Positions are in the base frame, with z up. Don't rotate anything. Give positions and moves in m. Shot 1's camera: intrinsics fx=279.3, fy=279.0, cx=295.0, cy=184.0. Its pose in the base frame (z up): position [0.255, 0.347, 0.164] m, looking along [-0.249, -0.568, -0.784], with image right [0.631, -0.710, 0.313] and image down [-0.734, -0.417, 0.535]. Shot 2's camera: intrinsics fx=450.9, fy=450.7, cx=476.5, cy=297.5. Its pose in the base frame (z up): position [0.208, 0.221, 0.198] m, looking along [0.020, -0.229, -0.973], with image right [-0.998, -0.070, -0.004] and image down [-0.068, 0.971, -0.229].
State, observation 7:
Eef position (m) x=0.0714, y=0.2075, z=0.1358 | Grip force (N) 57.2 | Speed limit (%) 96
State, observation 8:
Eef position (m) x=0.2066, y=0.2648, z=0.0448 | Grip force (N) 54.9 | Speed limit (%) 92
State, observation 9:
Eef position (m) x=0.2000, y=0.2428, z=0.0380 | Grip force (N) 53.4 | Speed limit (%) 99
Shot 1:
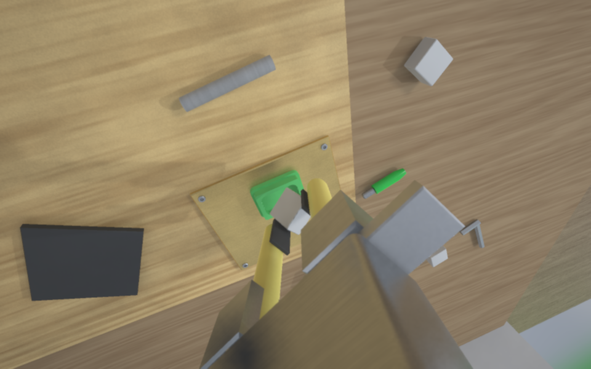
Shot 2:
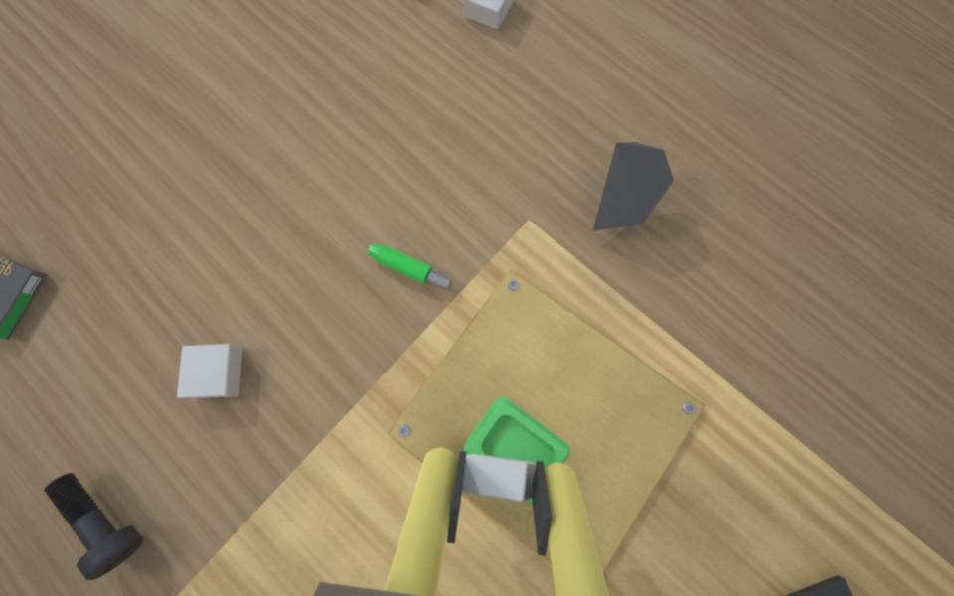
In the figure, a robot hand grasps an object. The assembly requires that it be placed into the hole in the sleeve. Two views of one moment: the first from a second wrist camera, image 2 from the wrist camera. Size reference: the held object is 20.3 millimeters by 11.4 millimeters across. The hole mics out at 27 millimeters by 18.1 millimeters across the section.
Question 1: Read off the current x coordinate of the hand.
0.2000 m
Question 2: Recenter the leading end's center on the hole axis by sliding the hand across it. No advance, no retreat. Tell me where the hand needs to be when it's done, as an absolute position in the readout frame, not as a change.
x=0.1956, y=0.2353, z=0.0380
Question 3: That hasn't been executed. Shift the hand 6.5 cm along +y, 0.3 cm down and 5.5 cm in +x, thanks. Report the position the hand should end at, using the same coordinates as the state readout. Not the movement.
x=0.2550, y=0.3078, z=0.0350
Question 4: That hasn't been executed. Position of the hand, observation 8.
x=0.2066, y=0.2648, z=0.0448
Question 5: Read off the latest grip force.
53.4 N
